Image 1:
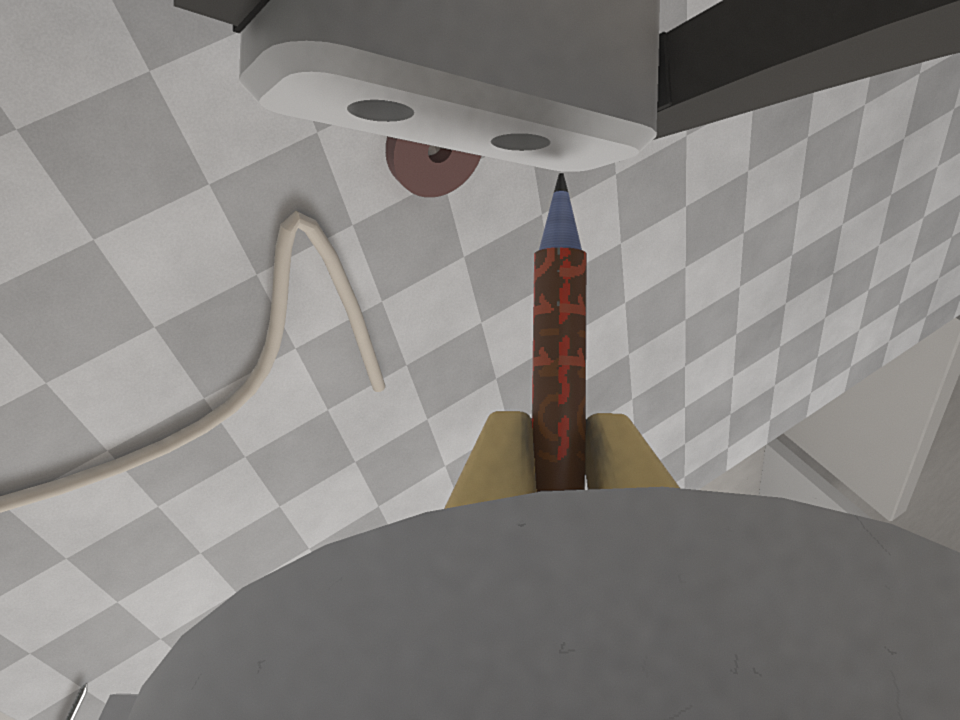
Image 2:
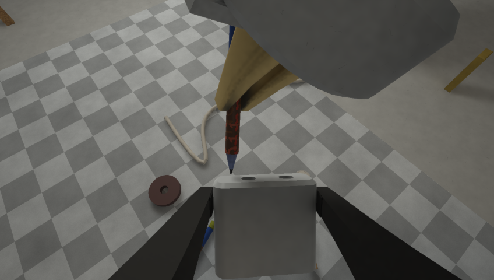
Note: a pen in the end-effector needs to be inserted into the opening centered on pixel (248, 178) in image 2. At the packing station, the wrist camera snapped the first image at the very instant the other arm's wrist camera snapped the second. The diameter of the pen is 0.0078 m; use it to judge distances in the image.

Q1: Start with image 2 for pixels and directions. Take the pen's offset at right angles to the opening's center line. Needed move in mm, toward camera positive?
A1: 2.4 mm

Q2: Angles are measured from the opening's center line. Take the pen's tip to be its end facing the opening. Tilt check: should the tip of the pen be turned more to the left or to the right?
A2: right

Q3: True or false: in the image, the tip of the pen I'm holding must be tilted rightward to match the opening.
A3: True

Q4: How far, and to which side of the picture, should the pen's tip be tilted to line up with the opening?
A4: 3.3° to the right

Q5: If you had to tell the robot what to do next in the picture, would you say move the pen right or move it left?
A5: I'd say move it right.

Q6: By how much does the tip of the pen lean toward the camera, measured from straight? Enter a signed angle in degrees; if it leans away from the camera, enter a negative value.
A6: -5.2°

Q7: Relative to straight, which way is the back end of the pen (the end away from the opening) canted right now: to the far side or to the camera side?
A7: Camera side
